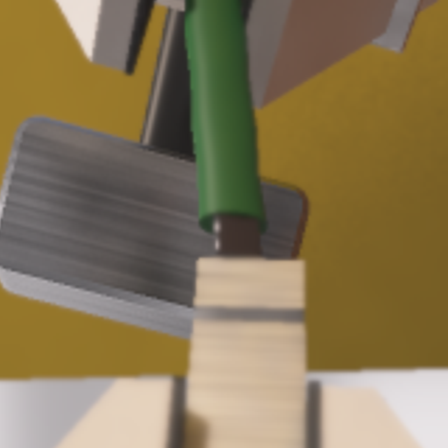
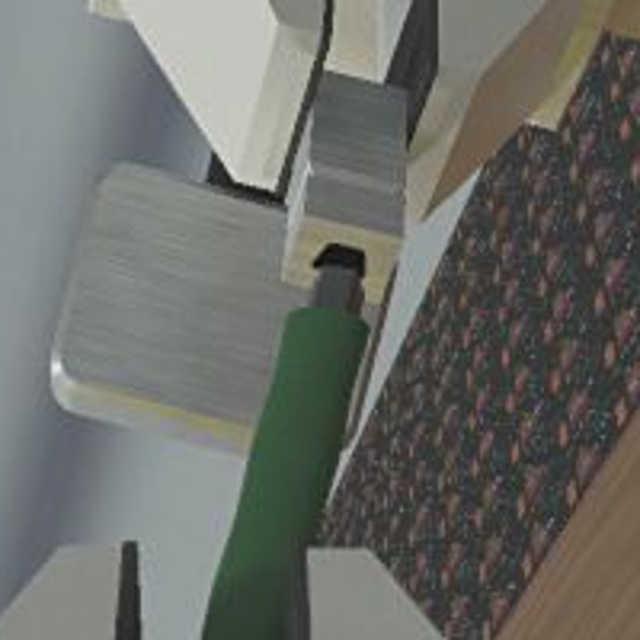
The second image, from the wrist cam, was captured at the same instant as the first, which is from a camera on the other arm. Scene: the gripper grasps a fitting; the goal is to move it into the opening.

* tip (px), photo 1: (236, 264)
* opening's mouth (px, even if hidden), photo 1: (250, 291)
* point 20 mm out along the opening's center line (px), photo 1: (255, 149)
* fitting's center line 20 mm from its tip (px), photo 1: (222, 106)
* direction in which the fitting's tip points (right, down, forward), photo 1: [0.06, 0.88, -0.47]
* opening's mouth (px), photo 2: (342, 260)
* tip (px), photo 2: (339, 279)
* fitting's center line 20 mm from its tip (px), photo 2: (287, 484)
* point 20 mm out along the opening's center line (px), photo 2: (332, 424)
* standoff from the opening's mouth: 9 mm
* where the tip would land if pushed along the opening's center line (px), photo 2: (343, 210)
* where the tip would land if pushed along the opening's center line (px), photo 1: (233, 331)
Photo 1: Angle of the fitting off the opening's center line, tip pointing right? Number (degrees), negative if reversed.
6
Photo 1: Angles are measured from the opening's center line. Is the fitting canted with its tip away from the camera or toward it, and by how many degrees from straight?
Tip away from the camera, 10°
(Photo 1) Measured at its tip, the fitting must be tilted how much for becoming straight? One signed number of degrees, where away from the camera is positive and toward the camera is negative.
-10°
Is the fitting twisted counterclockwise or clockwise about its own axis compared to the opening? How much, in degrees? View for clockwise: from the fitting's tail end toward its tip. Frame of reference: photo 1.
13° counterclockwise
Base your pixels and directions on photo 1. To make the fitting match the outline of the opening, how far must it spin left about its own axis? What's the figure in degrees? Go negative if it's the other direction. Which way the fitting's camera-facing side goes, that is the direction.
13
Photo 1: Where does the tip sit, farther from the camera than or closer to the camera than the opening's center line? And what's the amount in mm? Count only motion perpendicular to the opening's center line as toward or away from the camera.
5 mm farther
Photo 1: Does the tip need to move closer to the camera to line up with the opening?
yes
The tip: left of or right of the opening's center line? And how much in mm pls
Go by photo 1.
1 mm left
